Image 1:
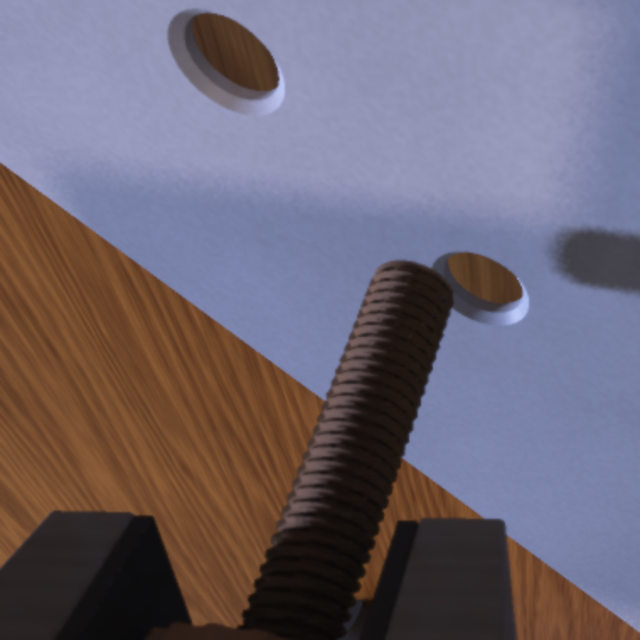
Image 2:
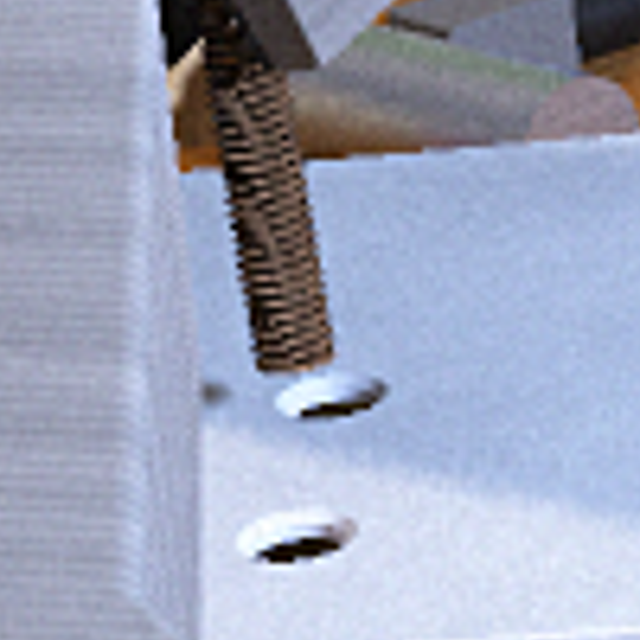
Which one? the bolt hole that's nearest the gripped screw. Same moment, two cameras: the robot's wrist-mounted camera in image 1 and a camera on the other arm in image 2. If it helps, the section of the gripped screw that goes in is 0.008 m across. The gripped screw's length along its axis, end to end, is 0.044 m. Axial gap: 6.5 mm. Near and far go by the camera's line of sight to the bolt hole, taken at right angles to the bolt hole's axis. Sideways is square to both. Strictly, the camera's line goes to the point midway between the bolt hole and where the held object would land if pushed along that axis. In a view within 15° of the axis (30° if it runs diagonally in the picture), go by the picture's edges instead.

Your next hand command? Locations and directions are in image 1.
Swing the gripped screw's rear end 7° left, pivoting on its leading end. Move the gripped screw 5.7 mm right and 4.2 mm to the far side. Then slide it straight in.
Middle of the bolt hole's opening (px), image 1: (479, 289)
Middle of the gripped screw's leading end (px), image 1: (414, 286)
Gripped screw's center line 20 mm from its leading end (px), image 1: (350, 465)
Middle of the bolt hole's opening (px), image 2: (331, 396)
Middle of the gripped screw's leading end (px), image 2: (296, 363)
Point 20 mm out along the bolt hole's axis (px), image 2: (303, 200)
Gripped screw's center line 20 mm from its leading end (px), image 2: (260, 155)
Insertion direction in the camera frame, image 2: [0.10, 0.98, 0.19]
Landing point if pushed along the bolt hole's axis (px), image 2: (306, 426)
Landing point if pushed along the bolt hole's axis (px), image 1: (440, 239)
